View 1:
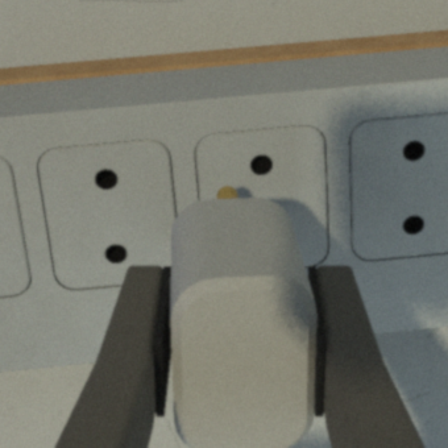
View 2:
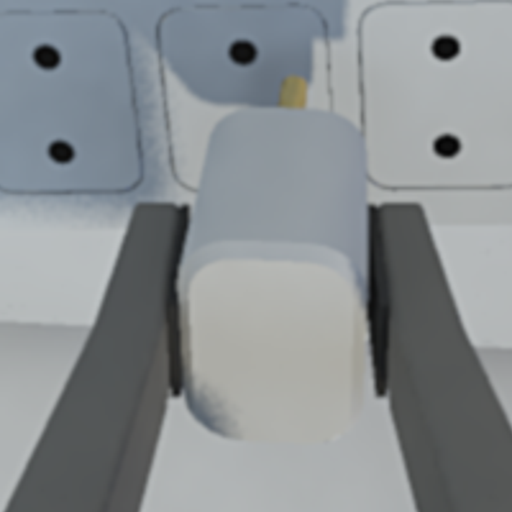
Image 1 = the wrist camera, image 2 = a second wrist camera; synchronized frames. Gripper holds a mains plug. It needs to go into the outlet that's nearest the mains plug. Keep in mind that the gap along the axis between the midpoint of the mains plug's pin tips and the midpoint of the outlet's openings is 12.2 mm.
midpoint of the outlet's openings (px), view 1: (263, 202)
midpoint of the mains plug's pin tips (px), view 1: (227, 235)
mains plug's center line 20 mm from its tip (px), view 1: (233, 283)
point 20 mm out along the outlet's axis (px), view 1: (273, 250)
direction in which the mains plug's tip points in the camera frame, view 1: [-0.07, -0.28, 0.96]
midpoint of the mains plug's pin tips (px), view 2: (294, 135)
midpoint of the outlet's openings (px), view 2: (247, 101)
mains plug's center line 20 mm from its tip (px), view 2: (286, 212)
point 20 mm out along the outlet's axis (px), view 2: (234, 163)
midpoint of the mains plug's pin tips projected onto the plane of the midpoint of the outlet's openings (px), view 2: (298, 99)
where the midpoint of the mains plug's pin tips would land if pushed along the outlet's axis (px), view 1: (224, 207)
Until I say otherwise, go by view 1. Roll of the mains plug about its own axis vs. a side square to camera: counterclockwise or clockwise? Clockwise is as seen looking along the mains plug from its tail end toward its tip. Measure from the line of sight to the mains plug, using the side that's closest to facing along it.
clockwise
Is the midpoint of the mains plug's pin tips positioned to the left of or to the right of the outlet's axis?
left
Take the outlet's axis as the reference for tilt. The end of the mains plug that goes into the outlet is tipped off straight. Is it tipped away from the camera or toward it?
away
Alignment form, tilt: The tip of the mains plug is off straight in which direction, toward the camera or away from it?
The tip is off straight by 4° away from the camera.
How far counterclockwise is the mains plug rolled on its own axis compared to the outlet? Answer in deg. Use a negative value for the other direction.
-4
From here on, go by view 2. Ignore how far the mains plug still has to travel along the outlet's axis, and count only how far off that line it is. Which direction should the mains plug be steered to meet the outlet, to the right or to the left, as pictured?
It should be steered to the left.
